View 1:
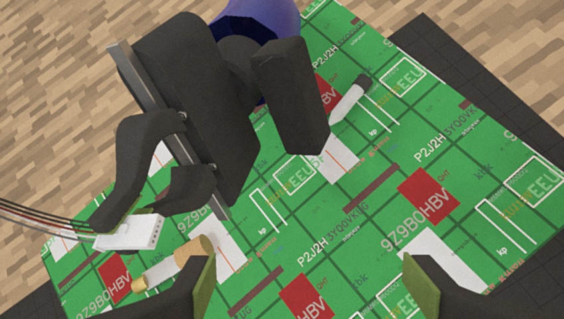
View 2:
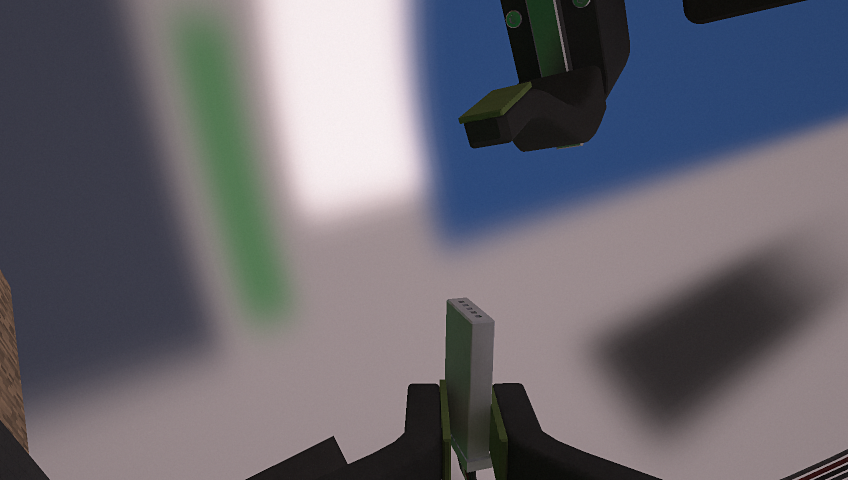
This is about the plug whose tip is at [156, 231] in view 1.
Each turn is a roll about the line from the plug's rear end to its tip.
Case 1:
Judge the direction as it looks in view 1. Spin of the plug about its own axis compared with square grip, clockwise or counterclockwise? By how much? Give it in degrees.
Counterclockwise, 17°
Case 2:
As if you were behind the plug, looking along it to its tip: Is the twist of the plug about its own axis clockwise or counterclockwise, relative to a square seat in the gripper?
Clockwise
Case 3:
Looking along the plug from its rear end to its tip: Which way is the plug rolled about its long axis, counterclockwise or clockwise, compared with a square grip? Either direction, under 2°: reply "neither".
Clockwise
